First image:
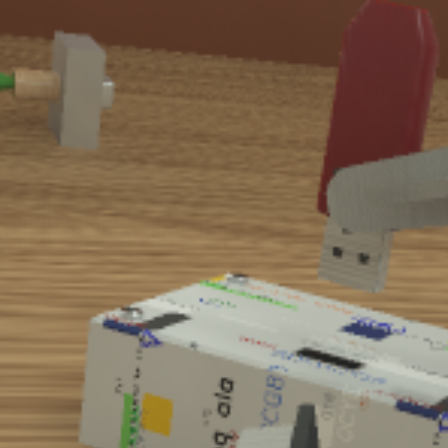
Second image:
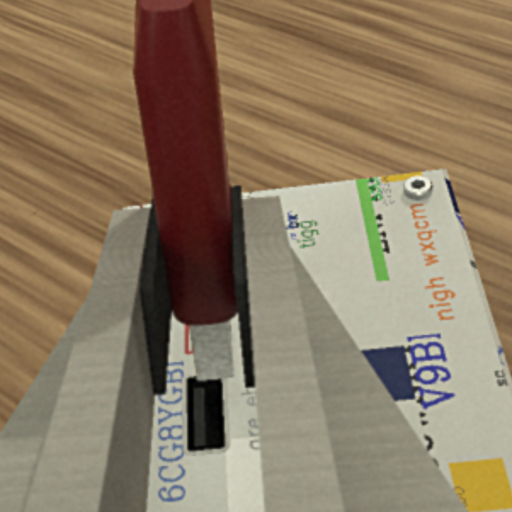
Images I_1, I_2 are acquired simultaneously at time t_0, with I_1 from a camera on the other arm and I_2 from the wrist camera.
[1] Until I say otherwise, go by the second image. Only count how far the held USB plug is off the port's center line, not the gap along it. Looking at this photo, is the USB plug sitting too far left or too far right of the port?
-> It's sitting too far right.

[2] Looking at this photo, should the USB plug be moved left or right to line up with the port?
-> It should be moved left.

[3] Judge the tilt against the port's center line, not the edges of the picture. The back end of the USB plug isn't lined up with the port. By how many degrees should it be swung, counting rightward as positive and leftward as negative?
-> -2.1°

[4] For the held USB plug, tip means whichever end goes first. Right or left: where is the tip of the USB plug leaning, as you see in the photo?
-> left

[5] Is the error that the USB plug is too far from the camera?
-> No

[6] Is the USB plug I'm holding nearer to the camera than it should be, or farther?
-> It's nearer than it should be.

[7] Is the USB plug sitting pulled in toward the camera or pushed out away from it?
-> Pulled in toward the camera, 1.2 mm.
